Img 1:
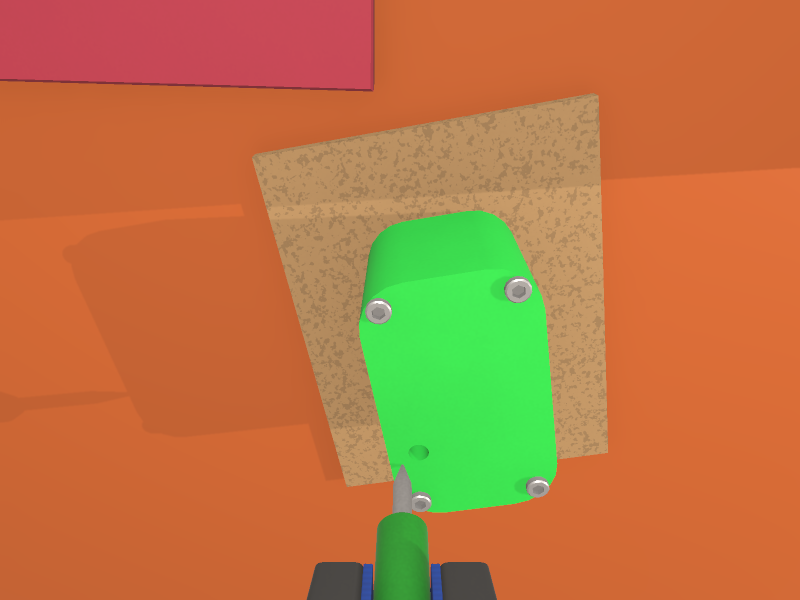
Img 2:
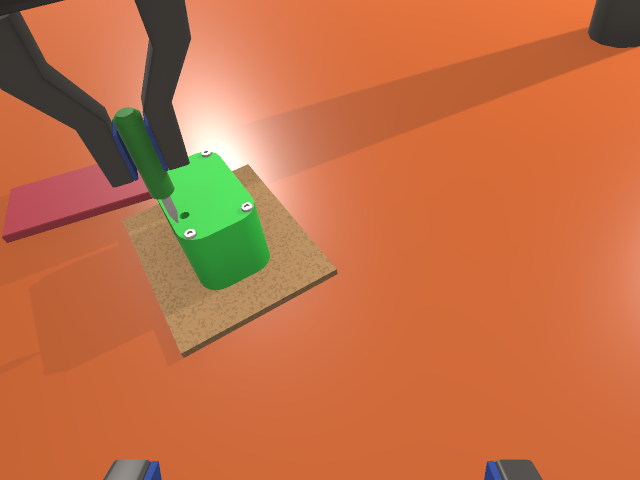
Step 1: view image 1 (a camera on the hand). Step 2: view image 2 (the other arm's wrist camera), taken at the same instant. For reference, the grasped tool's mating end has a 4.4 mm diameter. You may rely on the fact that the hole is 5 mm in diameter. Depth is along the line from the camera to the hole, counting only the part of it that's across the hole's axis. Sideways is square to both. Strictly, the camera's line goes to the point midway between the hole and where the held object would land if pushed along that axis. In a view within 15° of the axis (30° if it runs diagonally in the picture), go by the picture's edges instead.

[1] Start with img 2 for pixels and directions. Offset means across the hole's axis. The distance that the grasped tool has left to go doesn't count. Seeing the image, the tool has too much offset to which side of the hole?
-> The left
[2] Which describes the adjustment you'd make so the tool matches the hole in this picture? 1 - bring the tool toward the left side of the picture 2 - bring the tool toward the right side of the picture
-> 2
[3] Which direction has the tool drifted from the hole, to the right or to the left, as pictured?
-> It has drifted to the left.
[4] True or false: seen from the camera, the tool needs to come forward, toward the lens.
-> False
